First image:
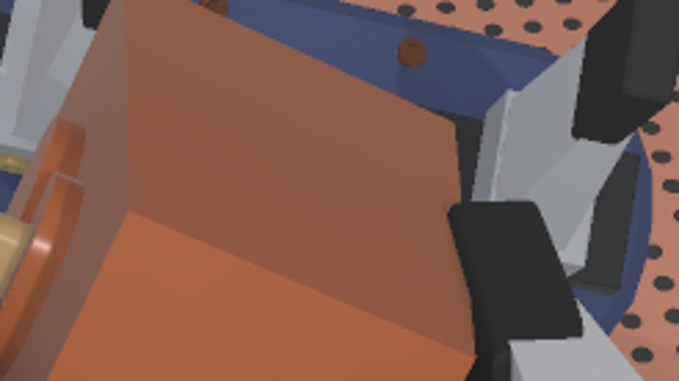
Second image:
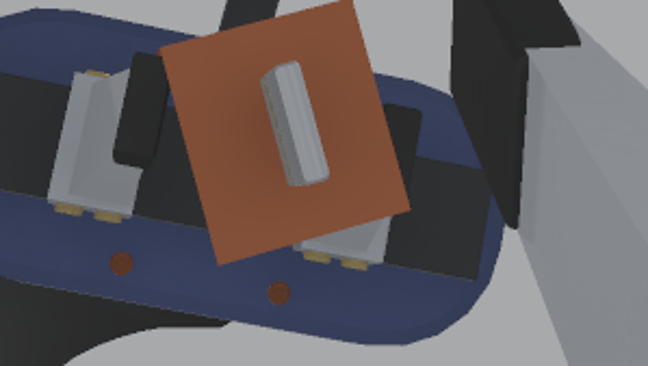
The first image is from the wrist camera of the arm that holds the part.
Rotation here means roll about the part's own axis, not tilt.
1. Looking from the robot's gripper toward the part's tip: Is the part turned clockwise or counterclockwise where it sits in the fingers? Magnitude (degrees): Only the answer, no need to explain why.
27 deg clockwise
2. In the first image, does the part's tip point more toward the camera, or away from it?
Away
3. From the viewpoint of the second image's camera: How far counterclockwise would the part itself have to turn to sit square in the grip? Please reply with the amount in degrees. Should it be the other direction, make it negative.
-27
